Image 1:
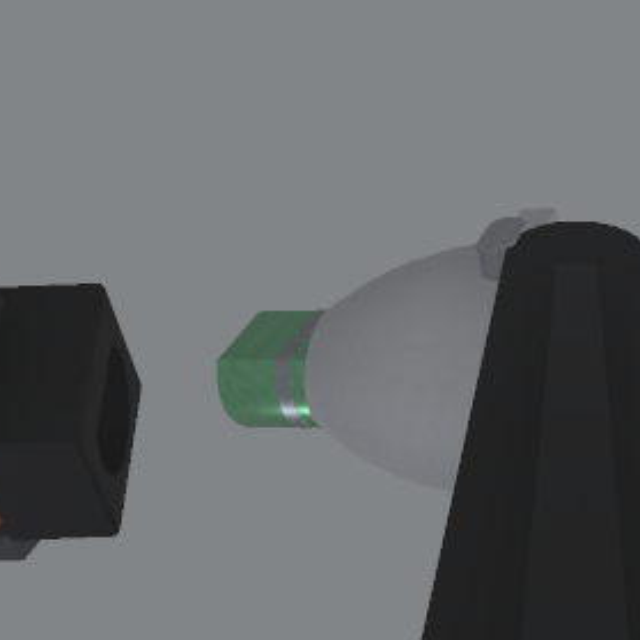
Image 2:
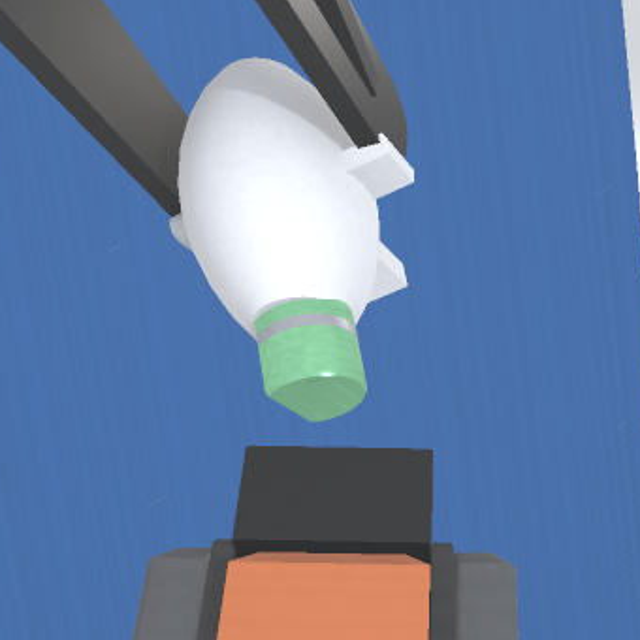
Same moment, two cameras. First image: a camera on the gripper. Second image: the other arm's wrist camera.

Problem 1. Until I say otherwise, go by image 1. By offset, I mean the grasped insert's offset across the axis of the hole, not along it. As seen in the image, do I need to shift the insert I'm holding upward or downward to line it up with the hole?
downward
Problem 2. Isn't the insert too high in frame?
Yes
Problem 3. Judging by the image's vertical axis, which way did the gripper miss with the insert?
Up
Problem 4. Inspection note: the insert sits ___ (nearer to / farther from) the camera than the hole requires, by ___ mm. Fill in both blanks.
Nearer to, 2 mm
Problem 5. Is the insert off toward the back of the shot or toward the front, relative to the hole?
Toward the front
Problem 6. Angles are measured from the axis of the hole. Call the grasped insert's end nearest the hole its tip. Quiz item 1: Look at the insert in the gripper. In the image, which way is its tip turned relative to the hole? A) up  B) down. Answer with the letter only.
A
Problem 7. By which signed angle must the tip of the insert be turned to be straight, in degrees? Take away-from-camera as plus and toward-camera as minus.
-17°
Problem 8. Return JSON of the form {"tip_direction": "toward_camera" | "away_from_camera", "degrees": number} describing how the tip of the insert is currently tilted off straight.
{"tip_direction": "away_from_camera", "degrees": 17}
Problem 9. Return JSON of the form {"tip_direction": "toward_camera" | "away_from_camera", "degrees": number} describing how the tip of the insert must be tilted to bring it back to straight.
{"tip_direction": "toward_camera", "degrees": 17}
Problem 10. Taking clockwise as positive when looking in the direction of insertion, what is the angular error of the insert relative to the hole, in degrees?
26°
